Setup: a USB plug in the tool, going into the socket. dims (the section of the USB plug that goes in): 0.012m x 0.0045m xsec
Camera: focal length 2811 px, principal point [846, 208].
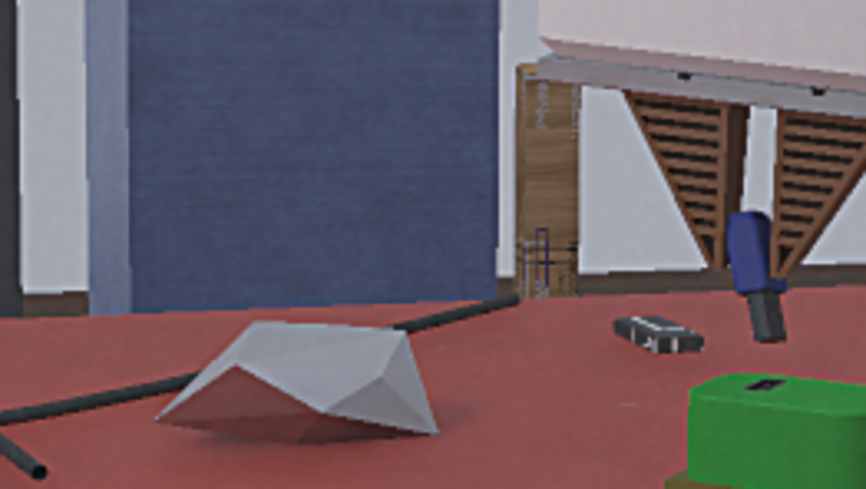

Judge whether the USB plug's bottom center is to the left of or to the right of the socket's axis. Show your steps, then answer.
Bottom at [771, 341], socket at [765, 385]
Gap along the axis ≈ 10.3 mm
Pushed straight in, it lands at [770, 382]
Its miss has a component of 5.2 px to the right
Scale that way ≈ 4.08 px/mm
Offset = 5.2 / 4.08 = 1.3 mm
So: right

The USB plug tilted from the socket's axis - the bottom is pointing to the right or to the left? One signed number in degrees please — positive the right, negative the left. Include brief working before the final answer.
Bottom at [771, 341]
30 mm back along its center line: [749, 222]
If it were straight, that would be at [774, 220]
The difference has a component of 24.3 px to the left
At about 4.07 px/mm, that's 24.3 / 4.07 = 6.0 mm
Its rear end leans asin(6.0 / 30) = 12° that way, so its bottom points to the right
So: 12

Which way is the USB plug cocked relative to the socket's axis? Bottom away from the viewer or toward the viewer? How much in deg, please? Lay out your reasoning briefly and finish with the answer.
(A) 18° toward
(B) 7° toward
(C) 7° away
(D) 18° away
If it were straight, the USB plug would be seen about 79° from end-on
It's seen about 97° from end-on
Its rear end leans 97 - 79 = 18° away from the viewer, so its bottom points toward the viewer
So: A

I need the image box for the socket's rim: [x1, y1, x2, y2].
[745, 379, 785, 390]

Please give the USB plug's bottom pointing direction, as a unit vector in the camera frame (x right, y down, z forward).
[0.18, 0.97, -0.16]

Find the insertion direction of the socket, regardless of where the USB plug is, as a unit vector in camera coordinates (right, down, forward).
[-0.03, 0.99, 0.15]

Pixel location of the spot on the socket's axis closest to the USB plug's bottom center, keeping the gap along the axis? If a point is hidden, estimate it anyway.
[766, 343]
